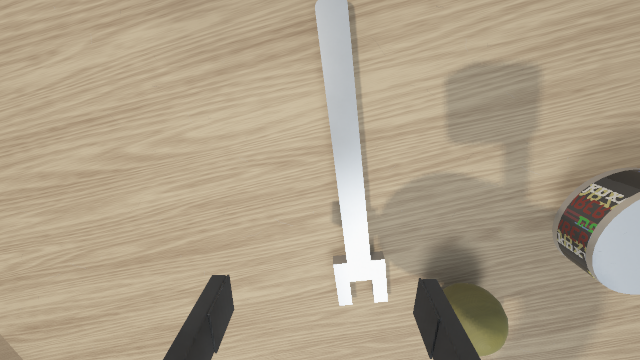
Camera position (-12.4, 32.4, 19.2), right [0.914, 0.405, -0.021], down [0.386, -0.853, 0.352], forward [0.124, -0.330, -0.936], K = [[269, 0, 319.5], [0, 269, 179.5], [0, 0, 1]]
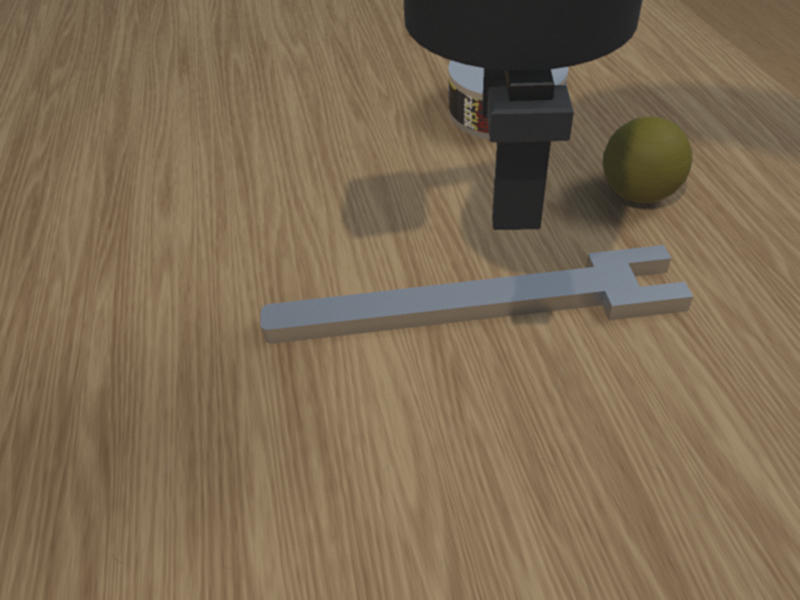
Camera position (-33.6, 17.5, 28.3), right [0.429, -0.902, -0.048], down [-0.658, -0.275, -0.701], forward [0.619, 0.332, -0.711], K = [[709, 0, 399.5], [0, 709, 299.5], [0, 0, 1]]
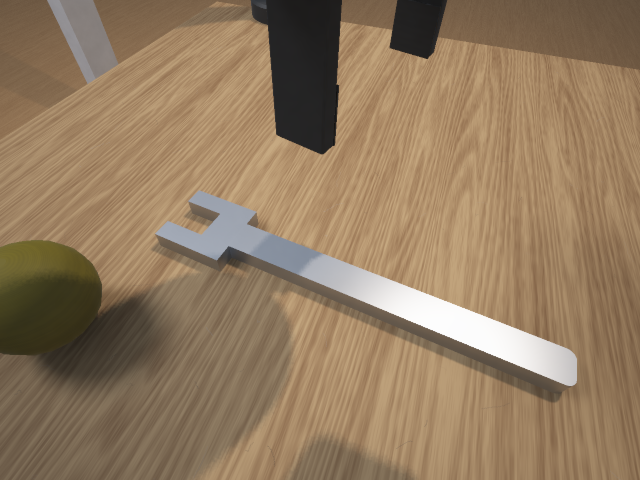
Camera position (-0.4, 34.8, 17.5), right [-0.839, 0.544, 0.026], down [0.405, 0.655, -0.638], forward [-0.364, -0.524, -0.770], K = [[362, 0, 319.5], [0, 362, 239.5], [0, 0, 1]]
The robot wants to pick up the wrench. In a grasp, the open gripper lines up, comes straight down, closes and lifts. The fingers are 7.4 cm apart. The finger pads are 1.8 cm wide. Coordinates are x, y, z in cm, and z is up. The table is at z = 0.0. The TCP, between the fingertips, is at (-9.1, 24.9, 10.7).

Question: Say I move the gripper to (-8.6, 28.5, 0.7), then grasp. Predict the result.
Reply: It's held firmly, and lifts cleanly.

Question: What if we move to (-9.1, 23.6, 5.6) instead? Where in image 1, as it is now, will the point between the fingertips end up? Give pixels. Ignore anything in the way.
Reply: (315, 246)

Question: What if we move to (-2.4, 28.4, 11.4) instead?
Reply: (527, 300)

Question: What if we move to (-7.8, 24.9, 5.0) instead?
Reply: (344, 230)

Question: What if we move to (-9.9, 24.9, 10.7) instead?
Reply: (306, 287)
